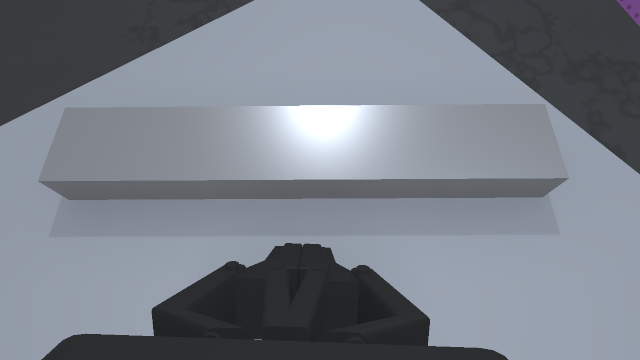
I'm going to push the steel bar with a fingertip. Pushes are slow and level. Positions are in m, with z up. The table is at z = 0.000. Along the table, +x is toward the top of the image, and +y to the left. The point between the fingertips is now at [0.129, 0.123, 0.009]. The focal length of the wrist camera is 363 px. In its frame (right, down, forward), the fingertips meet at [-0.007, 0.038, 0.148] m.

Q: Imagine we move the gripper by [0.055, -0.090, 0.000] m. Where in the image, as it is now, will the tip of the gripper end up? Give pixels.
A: [496, 154]

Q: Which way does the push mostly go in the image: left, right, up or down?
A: right

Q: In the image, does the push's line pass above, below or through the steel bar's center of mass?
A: Below it

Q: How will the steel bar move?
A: It slides, and turns counterclockwise by about 10° (seen from above).
